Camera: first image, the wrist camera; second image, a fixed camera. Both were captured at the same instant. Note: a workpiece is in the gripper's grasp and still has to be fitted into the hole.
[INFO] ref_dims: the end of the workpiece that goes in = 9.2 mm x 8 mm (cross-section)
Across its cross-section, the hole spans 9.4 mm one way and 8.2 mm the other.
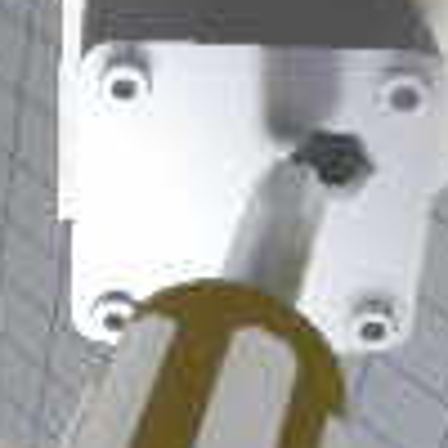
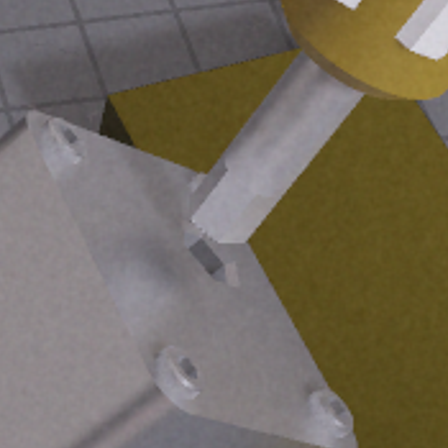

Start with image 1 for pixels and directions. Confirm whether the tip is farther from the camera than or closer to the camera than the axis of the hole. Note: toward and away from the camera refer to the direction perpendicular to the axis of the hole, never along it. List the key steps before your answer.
Image 1: tip at [291, 188], hole at [330, 165]
Image 2: tip at [214, 223], hole at [210, 253]
Let g be the gap along the axis, d the offset away from image 1's camera, and s the offset to the right in image 1
s ≈ -5.2 mm
In image 1 it looks 1.9 mm out along the axis: 0.62 g + 0.79 d + 0.02 s = 1.9
In image 2 it looks 3.0 mm out along the axis: 0.93 g - 0.1 d + 0.35 s = 3.0
Solving: g = 5.0 mm, d = -1.4 mm
Answer: closer
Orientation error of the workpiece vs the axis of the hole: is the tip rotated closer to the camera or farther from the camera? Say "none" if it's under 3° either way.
farther
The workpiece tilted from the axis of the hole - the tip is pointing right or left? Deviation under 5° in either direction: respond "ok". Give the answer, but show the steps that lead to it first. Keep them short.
Tip at [291, 188]
30 mm back along its center line: [239, 346]
If it were straight, that would be at [320, 372]
The difference has a component of 75.1 px left
At about 9.72 px/mm, that's 75.1 / 9.72 = 7.7 mm
Its rear end leans asin(7.7 / 30) = 15° that way, so its tip points right
Answer: right
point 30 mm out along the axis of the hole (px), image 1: [365, 341]
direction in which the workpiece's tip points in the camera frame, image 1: [0.32, -0.36, 0.88]
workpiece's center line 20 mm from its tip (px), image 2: [297, 117]
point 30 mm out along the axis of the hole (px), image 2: [384, 118]
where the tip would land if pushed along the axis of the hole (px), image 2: [187, 244]
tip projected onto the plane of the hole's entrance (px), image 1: [287, 163]
